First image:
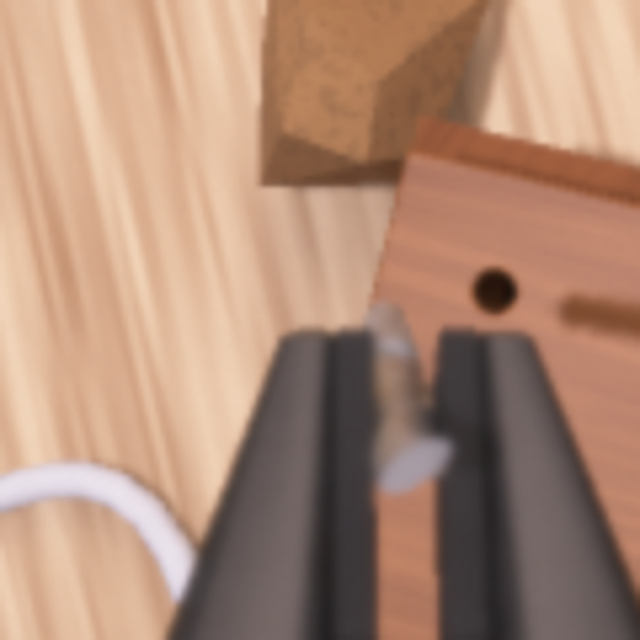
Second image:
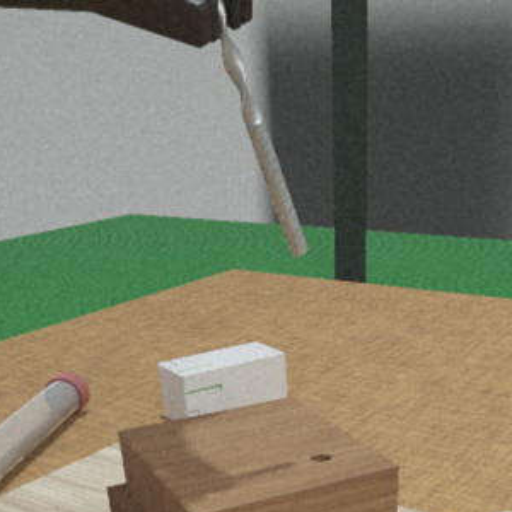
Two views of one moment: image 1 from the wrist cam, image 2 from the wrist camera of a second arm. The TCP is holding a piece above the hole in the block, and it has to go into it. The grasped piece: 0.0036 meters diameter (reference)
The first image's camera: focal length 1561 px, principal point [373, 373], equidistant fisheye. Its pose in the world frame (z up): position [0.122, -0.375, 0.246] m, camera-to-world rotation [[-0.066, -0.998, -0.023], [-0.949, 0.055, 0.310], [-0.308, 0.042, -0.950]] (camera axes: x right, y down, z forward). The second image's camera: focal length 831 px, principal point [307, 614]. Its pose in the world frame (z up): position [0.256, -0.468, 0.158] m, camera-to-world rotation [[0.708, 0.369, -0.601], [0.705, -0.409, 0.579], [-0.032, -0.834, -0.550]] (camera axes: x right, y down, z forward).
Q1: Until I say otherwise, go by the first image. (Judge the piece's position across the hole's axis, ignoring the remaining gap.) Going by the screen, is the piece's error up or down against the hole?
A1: The error is down on the screen.
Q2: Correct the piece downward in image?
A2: No
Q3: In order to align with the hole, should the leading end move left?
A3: yes
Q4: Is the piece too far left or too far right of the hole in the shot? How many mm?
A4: Right, 1.7 mm
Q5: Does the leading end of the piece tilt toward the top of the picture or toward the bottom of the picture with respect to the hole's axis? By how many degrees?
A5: up, 5.6°
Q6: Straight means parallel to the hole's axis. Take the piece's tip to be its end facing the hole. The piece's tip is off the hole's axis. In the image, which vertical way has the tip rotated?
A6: Up
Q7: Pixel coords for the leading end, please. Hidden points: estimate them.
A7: [384, 323]
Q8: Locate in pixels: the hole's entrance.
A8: [494, 291]
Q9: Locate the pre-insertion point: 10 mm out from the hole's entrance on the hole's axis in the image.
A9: [471, 291]
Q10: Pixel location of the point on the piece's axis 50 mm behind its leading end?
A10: [408, 436]
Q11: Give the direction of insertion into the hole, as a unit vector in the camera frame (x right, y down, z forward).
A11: [0.31, -0.04, 0.95]
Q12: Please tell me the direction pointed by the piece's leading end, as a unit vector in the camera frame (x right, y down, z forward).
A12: [-0.02, -0.14, 0.99]
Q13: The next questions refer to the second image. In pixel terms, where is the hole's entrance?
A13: [320, 456]
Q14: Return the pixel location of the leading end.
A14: [300, 253]
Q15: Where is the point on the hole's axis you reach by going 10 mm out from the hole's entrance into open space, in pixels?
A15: [319, 416]
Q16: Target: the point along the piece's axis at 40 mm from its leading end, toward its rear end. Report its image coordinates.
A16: [223, 34]
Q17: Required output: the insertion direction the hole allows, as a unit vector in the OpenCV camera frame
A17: [0.03, 0.83, 0.55]
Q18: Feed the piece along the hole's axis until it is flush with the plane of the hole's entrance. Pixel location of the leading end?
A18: [307, 455]
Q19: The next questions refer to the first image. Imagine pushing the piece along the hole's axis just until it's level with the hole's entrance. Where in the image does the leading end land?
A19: [509, 318]
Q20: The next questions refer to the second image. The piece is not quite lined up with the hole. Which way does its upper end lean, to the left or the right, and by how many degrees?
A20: To the left, 17.9°
